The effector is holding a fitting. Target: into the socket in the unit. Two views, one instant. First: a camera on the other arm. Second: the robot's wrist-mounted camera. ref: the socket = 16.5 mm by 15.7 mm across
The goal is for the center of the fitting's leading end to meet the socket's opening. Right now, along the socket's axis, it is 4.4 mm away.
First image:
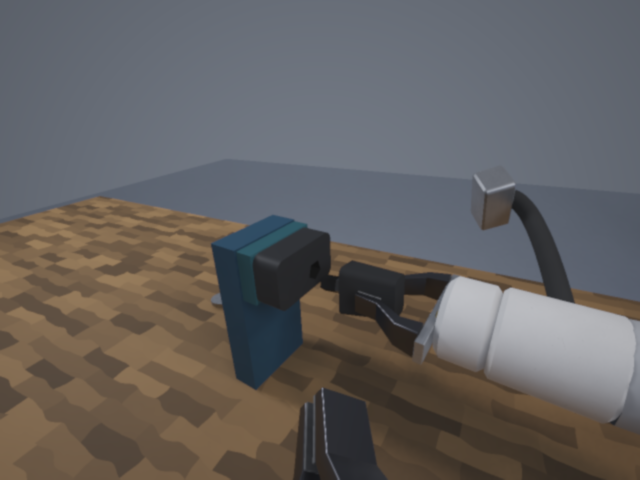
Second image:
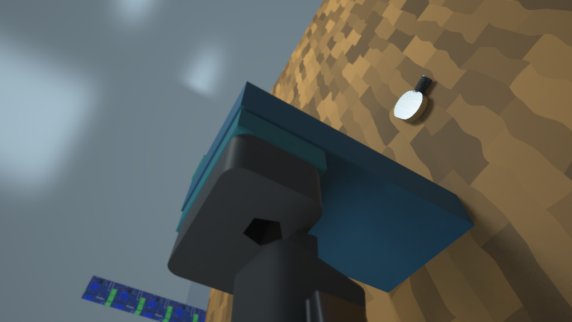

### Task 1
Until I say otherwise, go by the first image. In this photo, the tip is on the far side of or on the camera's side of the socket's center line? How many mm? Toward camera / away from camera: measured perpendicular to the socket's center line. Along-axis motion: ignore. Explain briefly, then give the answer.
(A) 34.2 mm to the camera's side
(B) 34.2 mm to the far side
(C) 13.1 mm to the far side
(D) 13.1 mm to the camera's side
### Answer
The first image: tip at [323, 282], socket at [314, 270]
The second image: tip at [301, 243], socket at [263, 231]
Let g be the gap along the axis, d the offset away from the first image's camera, and s the offset downward in the first image
s ≈ 7.2 mm
In the first image it looks 10.4 mm out along the axis: 0.86 g + 0.51 d - 0.01 s = 10.4
In the second image it looks 14.9 mm across the axis (right is positive): 0.87 d + 0.49 s = 14.9
Solving: g = 4.4 mm, d = 13.1 mm
Answer: C
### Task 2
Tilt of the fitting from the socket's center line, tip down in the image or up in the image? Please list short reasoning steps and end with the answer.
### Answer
Tip at [323, 282]
50 mm back along its center line: [380, 293]
If it were straight, that would be at [378, 300]
The difference has a component of 7.1 px up in the image
At about 1.31 px/mm, that's 7.1 / 1.31 = 5.4 mm
Its tail end leans asin(5.4 / 50) = 6° that way, so its tip points down in the image
Answer: Down
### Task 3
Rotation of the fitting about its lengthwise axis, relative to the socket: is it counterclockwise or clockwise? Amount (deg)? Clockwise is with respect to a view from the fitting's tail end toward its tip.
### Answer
9 deg clockwise
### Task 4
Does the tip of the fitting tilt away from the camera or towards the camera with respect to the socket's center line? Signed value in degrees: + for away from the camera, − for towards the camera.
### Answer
0
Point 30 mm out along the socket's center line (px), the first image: [346, 280]
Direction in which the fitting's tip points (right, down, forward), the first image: [-0.86, -0.10, 0.50]
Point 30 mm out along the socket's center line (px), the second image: [258, 299]
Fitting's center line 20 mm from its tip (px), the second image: [300, 284]
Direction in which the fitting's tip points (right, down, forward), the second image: [0.05, -0.49, 0.87]
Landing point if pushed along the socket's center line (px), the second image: [300, 234]
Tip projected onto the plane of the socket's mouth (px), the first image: [319, 280]
